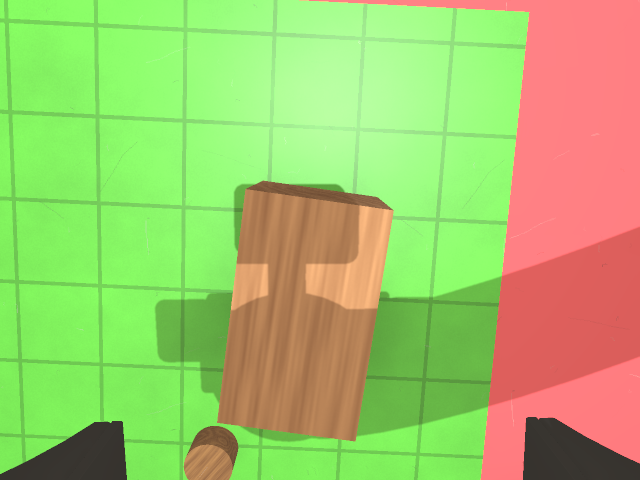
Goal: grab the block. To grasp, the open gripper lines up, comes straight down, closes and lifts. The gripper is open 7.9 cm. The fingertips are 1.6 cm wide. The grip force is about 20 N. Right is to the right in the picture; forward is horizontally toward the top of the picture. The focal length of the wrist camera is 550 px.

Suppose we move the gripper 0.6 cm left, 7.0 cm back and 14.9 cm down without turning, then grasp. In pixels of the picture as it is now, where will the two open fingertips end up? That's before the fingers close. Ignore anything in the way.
(229, 422) and (391, 421)

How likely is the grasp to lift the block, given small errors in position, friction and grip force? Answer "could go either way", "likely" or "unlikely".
unlikely

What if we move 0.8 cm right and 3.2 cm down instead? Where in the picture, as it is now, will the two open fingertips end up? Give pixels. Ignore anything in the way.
(200, 389) and (508, 386)

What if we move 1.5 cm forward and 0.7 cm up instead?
(107, 403) and (543, 399)

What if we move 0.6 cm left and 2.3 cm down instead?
(135, 405) and (462, 402)

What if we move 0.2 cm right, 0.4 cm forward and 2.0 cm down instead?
(162, 397) and (500, 393)

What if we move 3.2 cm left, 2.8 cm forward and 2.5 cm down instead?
(22, 291) and (357, 288)
